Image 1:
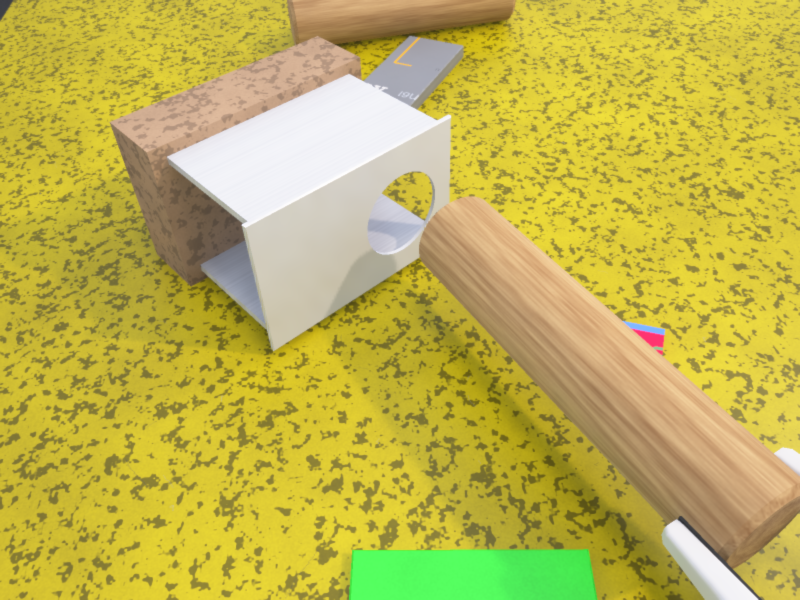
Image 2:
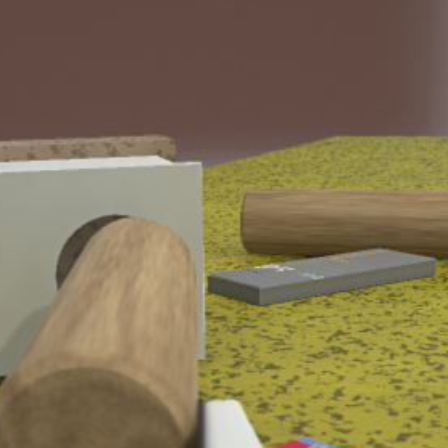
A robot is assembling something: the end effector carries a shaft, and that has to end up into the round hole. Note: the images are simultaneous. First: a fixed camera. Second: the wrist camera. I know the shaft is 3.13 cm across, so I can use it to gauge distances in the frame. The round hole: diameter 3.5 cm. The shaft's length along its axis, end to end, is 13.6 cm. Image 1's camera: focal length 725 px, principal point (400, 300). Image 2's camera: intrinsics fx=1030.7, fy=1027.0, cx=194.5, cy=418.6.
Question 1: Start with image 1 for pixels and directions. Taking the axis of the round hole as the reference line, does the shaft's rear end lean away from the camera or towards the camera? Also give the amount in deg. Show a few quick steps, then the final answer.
If it were straight, the shaft would be seen about 58° from end-on
It's seen about 50° from end-on
Its rear end leans 58 - 50 = 8° towards the camera, so its leading end points away from the camera
Answer: towards, 8°
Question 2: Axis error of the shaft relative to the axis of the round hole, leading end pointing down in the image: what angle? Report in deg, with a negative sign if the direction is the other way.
-9
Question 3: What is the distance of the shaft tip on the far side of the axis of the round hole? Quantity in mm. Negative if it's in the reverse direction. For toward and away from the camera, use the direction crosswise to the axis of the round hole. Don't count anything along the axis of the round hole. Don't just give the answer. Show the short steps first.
Image 1: leading end at (452, 231), round hole at (402, 213)
Image 2: leading end at (137, 275), round hole at (116, 275)
Let g be the gap along the axis, d the offset away from image 1's camera, and s the offset downward in image 1
s ≈ -4.6 mm
In image 1 it looks 18.7 mm out along the axis: 0.81 g + 0.59 d + 0.01 s = 18.7
In image 2 it looks 3.3 mm out along the axis: 0.22 g + 0.97 d + 0.12 s = 3.3
Solving: g = 24.3 mm, d = -1.5 mm
Answer: -1.5
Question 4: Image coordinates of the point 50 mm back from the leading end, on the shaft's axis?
(540, 316)
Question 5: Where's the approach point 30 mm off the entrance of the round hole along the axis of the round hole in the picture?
(458, 250)
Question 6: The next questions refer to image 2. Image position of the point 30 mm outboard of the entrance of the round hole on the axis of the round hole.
(132, 296)
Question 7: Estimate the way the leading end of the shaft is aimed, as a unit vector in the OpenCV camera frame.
[0.00, -0.32, 0.95]
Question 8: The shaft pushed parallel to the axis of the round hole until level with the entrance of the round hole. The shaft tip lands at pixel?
(124, 260)
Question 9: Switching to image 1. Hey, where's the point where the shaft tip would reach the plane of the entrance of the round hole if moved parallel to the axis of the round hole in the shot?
(406, 202)
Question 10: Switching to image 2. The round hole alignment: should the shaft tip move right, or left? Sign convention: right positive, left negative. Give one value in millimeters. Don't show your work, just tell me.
-2.3
